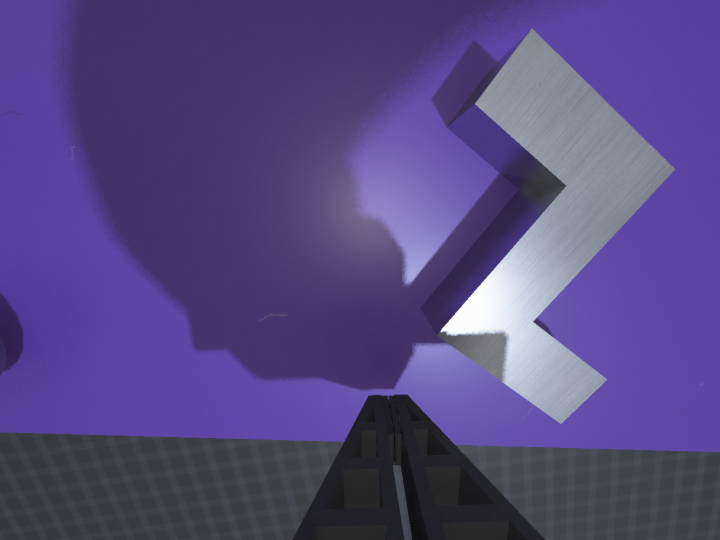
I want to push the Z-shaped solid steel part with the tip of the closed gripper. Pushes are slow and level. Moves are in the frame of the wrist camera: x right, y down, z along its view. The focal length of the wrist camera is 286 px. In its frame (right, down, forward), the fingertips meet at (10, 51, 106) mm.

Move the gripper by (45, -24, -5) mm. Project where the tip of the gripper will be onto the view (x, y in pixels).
(516, 345)

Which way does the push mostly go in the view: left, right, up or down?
right

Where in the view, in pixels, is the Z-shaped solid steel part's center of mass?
(525, 250)

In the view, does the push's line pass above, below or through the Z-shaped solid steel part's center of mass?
Below it

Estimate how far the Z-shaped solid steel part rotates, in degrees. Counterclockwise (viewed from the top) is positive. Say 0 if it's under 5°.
17
